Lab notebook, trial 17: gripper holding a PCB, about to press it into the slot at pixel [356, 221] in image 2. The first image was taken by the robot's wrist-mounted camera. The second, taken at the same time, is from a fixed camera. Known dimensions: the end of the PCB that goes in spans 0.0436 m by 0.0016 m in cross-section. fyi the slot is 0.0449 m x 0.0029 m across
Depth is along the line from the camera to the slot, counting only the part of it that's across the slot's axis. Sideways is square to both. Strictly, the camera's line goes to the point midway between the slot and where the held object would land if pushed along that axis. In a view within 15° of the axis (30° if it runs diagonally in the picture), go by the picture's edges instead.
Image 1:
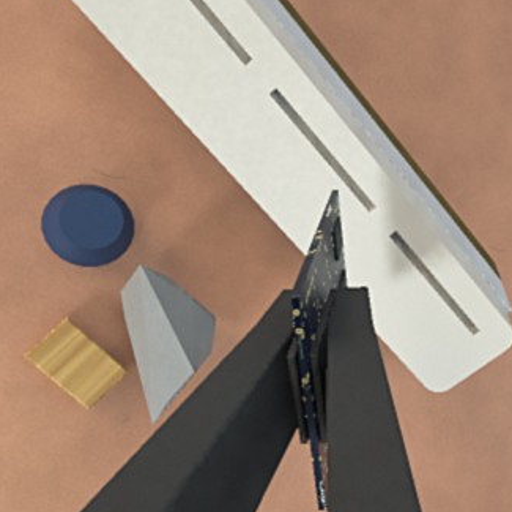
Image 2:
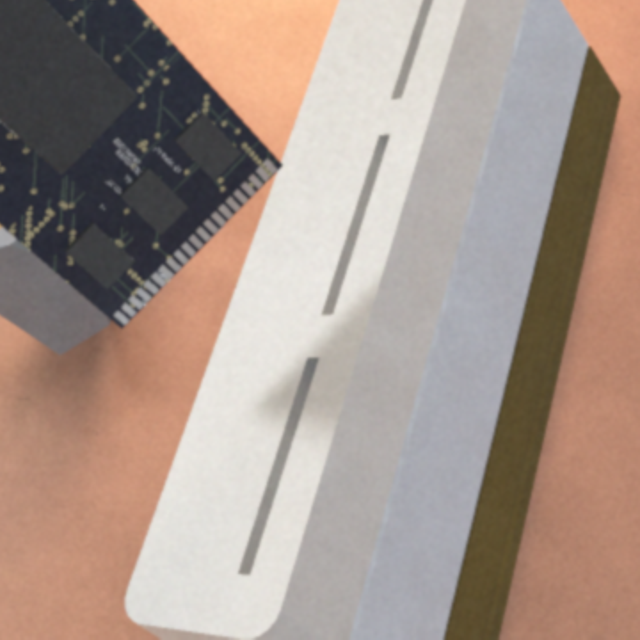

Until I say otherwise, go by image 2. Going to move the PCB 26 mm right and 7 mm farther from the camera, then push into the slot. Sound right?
Not yet. Twist the PCB 36° counterclockwise, as seen from its rear end. Then make that move, and guide it straight in.
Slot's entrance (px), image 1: (324, 152)
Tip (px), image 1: (343, 267)
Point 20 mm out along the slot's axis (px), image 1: (316, 167)
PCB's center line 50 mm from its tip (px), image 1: (322, 357)
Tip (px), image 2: (201, 245)
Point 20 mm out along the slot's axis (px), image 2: (307, 165)
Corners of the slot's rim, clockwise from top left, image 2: (379, 135), (390, 133), (332, 315), (320, 315)
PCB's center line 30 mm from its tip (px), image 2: (106, 153)
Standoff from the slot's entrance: 29 mm
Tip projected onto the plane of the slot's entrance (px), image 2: (282, 324)
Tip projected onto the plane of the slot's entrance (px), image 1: (350, 234)
